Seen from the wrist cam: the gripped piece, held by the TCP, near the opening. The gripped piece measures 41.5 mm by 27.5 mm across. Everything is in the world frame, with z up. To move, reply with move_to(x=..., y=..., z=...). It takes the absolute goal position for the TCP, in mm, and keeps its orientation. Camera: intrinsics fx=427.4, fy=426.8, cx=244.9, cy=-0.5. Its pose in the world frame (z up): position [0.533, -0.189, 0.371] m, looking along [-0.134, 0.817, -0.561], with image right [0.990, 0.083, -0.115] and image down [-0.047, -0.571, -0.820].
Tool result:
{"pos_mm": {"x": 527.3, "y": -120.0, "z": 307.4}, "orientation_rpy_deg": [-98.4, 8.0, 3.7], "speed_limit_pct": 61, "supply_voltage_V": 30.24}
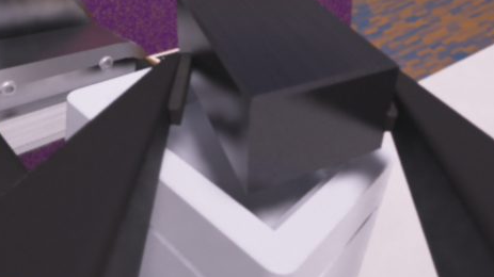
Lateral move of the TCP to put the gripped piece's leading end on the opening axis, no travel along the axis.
move_to(x=520.9, y=-118.6, z=308.6)

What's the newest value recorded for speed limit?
61%

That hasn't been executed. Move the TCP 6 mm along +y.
move_to(x=527.3, y=-114.0, z=307.4)
